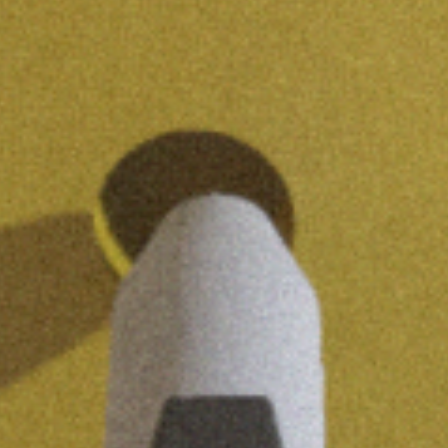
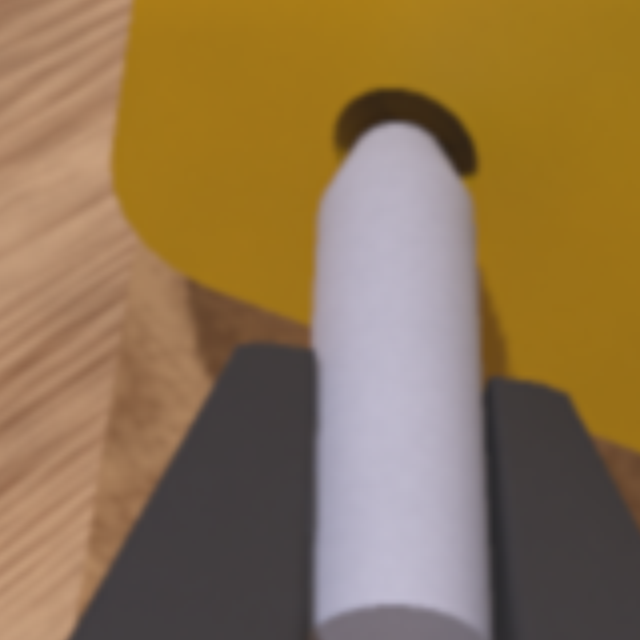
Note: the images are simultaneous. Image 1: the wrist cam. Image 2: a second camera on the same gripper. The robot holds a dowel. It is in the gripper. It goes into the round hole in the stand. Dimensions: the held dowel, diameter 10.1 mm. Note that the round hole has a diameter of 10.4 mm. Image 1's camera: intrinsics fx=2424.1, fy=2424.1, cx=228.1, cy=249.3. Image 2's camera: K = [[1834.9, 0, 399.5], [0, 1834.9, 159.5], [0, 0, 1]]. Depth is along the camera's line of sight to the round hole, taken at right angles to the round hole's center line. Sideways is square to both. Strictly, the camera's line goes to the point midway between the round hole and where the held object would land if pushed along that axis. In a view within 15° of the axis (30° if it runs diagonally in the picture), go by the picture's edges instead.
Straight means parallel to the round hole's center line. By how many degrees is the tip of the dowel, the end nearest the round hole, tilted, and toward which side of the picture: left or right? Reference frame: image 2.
17° to the left

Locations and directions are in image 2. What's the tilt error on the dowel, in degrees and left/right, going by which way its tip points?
17° left

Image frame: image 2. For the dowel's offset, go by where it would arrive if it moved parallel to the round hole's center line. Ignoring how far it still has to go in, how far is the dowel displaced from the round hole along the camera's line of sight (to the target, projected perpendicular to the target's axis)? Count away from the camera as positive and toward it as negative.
-1.1 mm
